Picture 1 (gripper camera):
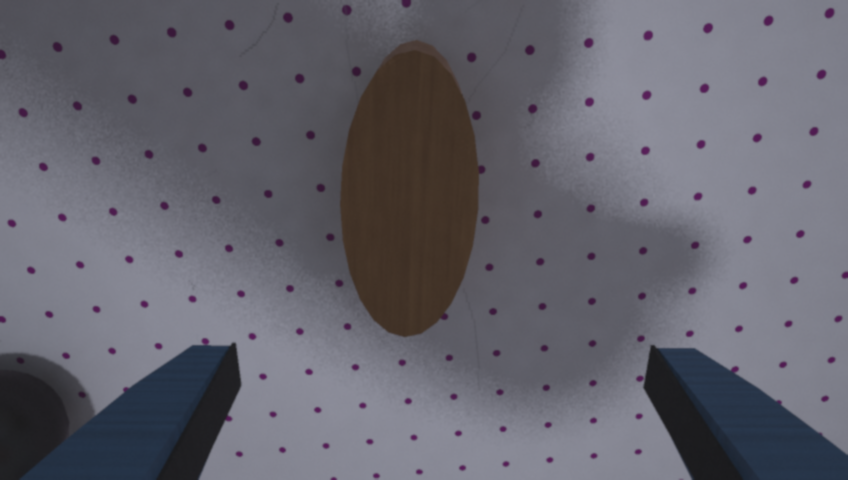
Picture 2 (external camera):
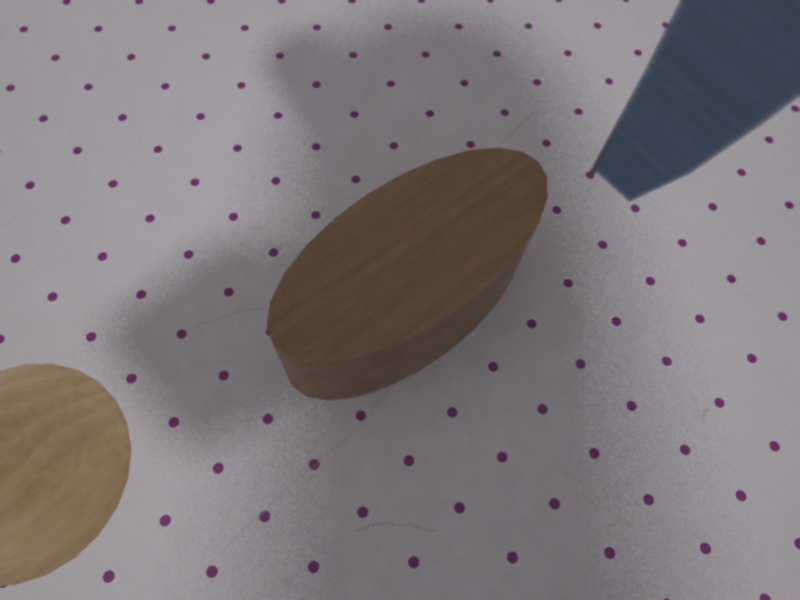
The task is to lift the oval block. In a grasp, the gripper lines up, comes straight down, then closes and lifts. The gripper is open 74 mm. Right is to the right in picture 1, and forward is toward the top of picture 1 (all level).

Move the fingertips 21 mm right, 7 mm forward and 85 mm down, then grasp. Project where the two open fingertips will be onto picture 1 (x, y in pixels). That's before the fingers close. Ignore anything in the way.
[383, 186] and [621, 187]

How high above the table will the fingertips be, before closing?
17 mm

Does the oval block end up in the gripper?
No

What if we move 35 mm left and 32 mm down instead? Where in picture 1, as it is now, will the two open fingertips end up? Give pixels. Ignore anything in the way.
[127, 285] and [448, 287]

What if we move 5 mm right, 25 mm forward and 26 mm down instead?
[285, 190] and [642, 192]

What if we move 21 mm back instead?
[251, 455] and [631, 457]
